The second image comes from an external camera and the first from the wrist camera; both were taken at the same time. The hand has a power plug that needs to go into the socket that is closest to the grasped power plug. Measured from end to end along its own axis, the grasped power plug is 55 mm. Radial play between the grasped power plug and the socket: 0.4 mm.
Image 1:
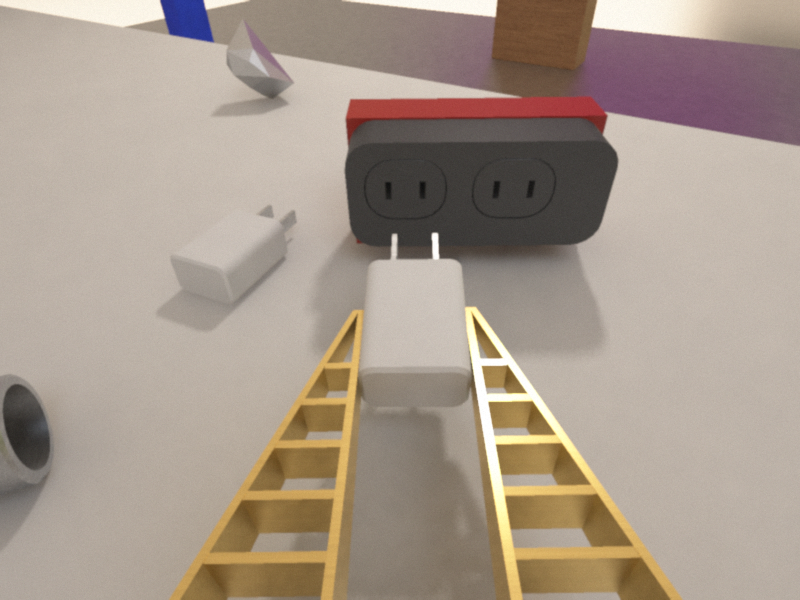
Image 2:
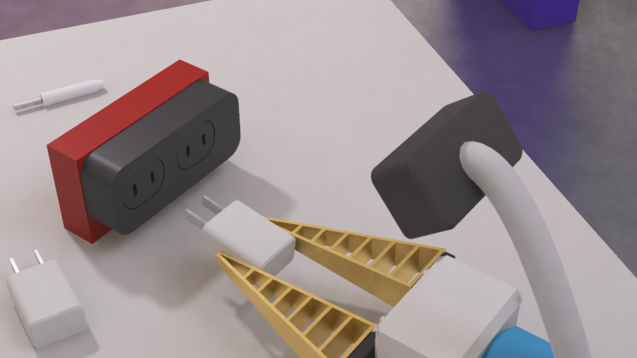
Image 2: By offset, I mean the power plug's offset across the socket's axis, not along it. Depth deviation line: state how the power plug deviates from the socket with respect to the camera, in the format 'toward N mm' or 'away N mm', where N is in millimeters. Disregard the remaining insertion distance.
away 2.7 mm

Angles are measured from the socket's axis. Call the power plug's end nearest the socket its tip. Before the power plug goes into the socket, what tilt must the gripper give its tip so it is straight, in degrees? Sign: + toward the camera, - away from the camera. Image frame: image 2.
-6°

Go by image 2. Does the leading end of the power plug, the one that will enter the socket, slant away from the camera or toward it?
toward

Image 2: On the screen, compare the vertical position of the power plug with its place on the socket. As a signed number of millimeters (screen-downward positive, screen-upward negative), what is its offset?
-1.6 mm

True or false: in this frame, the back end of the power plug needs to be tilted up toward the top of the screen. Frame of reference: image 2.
True

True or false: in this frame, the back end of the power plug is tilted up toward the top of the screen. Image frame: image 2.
False

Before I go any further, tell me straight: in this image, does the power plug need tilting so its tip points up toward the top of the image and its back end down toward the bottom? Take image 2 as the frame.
No
